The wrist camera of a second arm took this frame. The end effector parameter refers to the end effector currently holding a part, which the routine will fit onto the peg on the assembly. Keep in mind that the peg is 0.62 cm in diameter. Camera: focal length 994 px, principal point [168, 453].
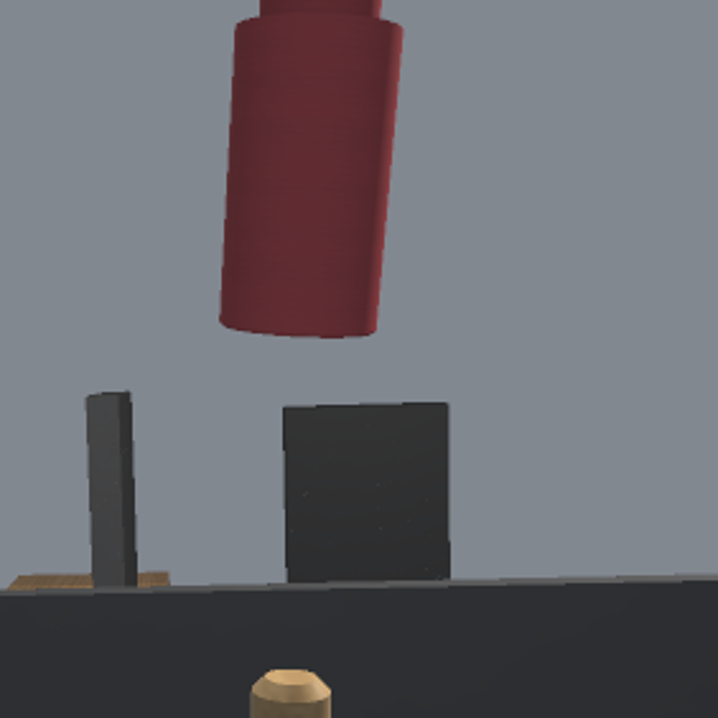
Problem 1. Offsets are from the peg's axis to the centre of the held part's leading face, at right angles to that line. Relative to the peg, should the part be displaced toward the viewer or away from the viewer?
Toward the viewer
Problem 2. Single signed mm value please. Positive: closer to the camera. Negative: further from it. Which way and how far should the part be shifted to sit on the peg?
8.5
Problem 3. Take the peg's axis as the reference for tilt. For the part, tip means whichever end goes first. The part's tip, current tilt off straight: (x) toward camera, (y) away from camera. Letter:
y
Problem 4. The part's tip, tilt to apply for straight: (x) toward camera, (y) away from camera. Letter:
x
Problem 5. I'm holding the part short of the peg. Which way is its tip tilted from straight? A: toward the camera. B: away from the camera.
B
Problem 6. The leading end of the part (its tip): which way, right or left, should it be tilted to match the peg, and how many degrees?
Right, 3°
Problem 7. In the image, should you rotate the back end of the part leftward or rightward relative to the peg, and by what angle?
Leftward, 3°
